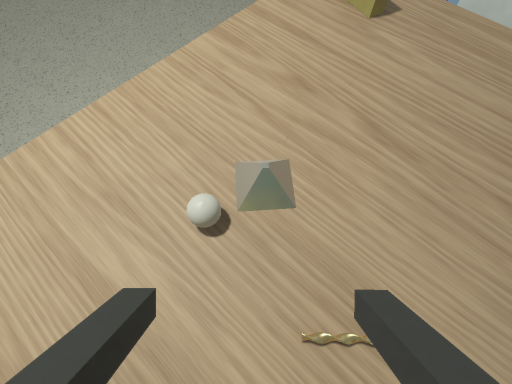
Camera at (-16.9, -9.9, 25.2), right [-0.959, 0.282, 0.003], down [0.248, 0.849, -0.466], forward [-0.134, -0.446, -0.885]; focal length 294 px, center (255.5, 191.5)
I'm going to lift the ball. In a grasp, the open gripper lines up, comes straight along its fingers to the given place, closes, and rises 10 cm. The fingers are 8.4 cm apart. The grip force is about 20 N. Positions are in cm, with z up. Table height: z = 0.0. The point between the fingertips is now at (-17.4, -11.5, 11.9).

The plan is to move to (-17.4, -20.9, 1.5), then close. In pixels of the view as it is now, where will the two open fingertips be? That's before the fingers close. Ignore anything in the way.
(177, 209) and (273, 210)

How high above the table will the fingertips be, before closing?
1.5 cm

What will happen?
It's held firmly, and lifts cleanly.

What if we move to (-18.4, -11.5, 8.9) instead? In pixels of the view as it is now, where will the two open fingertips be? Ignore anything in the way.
(193, 303) and (354, 304)

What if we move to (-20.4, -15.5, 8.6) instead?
(214, 226) and (354, 227)

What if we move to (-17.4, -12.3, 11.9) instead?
(154, 283) and (345, 284)

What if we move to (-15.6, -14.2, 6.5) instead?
(148, 278) and (282, 279)
